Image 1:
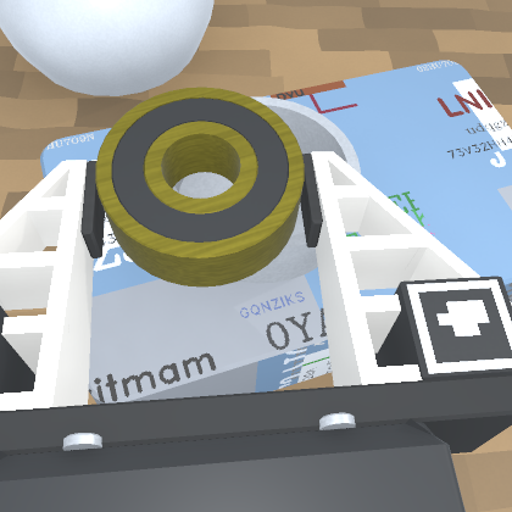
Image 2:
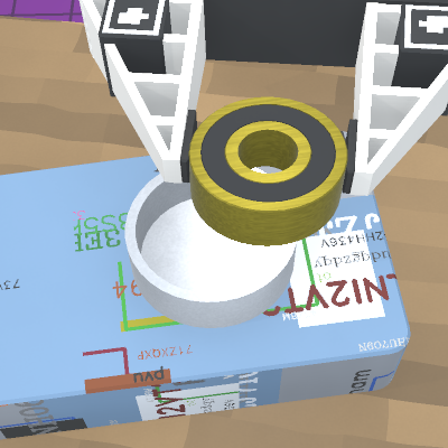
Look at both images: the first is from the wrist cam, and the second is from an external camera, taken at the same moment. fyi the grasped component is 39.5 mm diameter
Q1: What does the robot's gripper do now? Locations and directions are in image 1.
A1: Swing the grasped component's tail end 5.2° away from the camera, pivoting on its leading end. Shift the grasped component 12 mm right and 12 mm away from the camera. Then guide it straight in.
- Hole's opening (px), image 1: [261, 166]
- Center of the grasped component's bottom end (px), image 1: [204, 201]
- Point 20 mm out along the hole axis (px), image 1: [265, 97]
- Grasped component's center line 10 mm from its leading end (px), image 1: [201, 173]
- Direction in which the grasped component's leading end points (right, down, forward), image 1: [-0.05, 0.43, 0.90]
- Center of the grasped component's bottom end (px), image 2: [265, 187]
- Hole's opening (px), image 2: [210, 227]
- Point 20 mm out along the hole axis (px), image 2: [208, 176]
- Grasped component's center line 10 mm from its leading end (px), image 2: [267, 158]
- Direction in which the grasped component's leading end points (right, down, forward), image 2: [0.03, 0.47, 0.88]
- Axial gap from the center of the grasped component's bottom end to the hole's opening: 3 mm
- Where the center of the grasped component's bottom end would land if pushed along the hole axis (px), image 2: [265, 194]
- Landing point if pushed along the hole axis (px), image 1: [205, 210]
